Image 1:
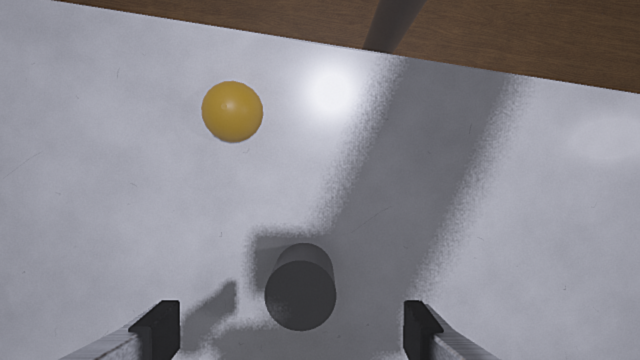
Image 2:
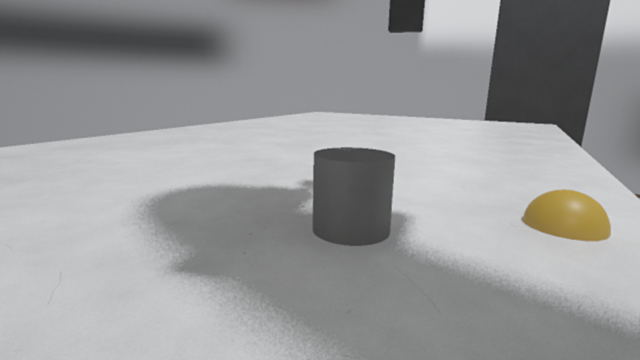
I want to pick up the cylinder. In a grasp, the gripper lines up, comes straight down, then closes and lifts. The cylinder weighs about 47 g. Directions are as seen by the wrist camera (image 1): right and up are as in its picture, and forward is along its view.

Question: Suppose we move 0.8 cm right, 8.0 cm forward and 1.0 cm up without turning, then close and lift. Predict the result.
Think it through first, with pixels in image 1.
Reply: Open fingertips: (251, 248) and (380, 248)
Their height above the table: 2.2 cm
Way in: clear.
The fingers overlap it by 1.8 cm from their tips.
They only catch its edge, so the first finger pushes it aside.
Answer: A finger catches its edge, and pushes it aside.
